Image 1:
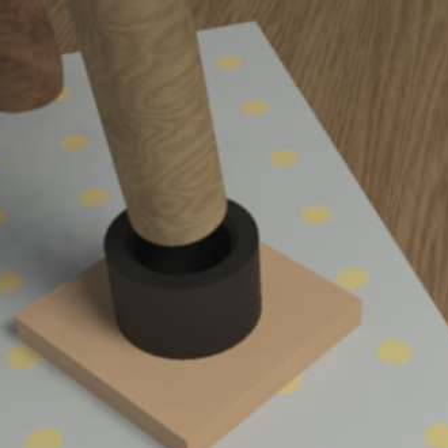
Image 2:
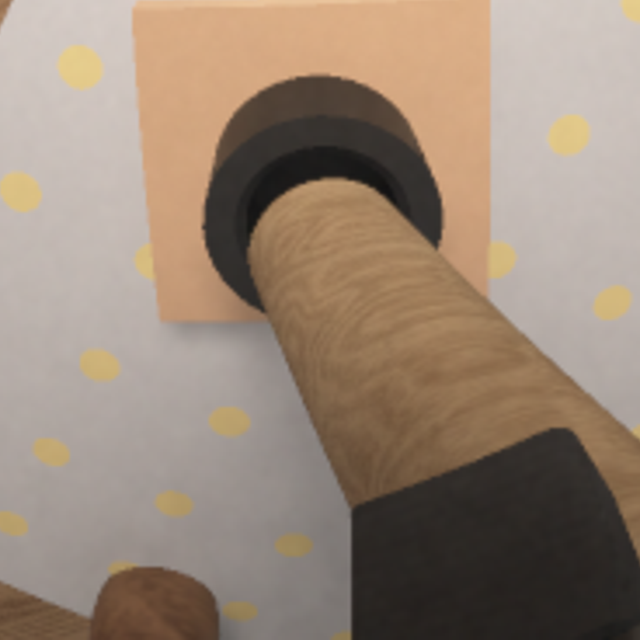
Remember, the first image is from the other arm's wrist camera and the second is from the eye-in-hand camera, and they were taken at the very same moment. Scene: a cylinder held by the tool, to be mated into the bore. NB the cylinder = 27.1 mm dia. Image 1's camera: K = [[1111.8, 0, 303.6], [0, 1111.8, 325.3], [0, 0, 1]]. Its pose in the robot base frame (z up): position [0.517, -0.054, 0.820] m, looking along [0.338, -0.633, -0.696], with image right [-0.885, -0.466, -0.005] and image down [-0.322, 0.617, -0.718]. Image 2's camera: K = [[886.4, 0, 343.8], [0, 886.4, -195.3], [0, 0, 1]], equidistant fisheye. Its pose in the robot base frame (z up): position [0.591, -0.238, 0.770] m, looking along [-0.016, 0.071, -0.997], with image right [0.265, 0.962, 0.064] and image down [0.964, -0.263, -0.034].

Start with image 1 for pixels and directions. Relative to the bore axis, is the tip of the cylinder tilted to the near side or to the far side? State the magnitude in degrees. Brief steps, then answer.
Tip at [179, 211]
50 mm back along its center line: [146, 74]
If it were straight, that would be at [162, 50]
The difference has a component of 19.4 px to the near side
At about 2.16 px/mm, that's 19.4 / 2.16 = 9.0 mm
Its rear end leans asin(9.0 / 50) = 10° that way, so its tip points to the far side
Answer: 10° to the far side
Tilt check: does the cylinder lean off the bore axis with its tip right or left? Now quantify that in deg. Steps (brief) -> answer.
Tip at [179, 211]
50 mm back along its center line: [146, 74]
If it were straight, that would be at [162, 50]
The difference has a component of 17.7 px left
At about 4.16 px/mm, that's 17.7 / 4.16 = 4.3 mm
Its rear end leans asin(4.3 / 50) = 5° that way, so its tip points right
Answer: 5° right
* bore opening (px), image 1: [181, 237]
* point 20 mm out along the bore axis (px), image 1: [175, 180]
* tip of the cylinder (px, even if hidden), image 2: [325, 248]
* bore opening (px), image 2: [323, 226]
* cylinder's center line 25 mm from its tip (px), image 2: [364, 307]
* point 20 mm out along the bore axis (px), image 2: [328, 277]
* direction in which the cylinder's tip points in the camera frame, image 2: [-0.24, 0.12, 0.96]
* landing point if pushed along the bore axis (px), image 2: [323, 226]
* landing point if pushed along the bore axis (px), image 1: [181, 237]
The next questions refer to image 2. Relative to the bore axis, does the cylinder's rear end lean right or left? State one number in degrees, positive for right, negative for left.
11
